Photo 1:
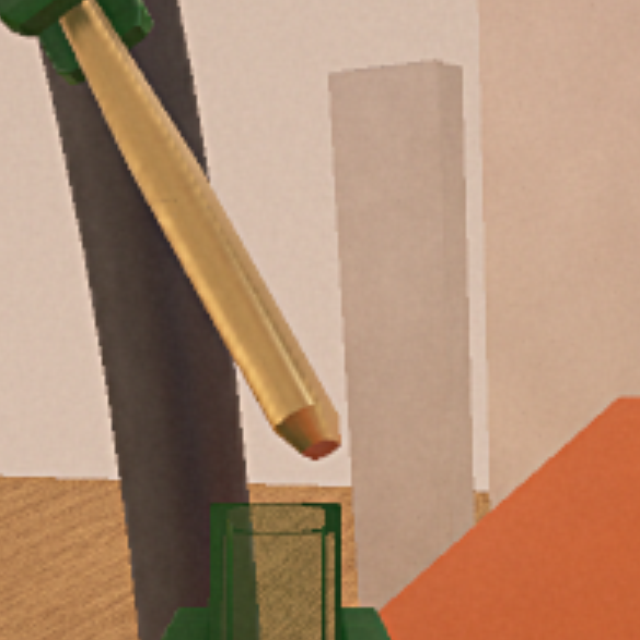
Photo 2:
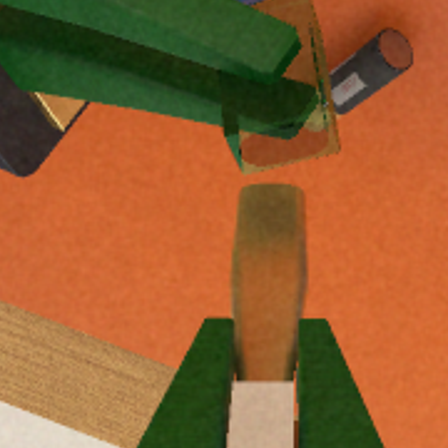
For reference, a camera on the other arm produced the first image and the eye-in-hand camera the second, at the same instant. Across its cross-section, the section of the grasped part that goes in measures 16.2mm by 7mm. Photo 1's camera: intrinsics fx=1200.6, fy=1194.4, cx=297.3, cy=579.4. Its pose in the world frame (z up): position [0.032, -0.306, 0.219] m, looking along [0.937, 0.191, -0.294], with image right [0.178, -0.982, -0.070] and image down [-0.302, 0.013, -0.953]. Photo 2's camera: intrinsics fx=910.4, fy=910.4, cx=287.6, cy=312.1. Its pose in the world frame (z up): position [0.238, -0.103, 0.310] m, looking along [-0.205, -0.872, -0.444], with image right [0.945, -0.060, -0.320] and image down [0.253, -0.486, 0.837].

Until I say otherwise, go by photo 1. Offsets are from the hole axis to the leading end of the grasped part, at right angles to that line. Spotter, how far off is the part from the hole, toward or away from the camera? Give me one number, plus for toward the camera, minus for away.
+5.3 mm
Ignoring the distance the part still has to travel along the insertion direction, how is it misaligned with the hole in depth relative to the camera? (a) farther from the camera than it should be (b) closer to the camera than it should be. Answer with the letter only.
b
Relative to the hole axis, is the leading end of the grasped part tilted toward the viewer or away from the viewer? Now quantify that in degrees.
2° toward
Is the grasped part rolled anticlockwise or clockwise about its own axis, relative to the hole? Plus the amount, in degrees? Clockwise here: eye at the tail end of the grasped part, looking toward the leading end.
17° clockwise
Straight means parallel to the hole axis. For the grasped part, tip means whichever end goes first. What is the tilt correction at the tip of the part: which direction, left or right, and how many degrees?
Left, 28°
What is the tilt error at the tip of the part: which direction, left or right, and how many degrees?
Right, 28°
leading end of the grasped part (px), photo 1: [321, 449]
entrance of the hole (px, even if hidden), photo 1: [277, 519]
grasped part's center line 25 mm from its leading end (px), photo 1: [232, 287]
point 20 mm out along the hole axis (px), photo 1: [277, 372]
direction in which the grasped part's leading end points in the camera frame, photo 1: [0.47, 0.87, -0.14]
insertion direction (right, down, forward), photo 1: [0.00, 0.99, -0.12]
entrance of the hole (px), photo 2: [283, 144]
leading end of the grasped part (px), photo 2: [272, 191]
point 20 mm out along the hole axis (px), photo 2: [292, 212]
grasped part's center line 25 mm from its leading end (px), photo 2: [270, 240]
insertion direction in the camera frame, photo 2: [-0.10, -0.86, 0.50]
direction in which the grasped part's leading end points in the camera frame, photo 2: [0.00, -0.54, 0.84]
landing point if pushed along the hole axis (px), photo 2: [269, 164]
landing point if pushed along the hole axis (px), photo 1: [322, 512]
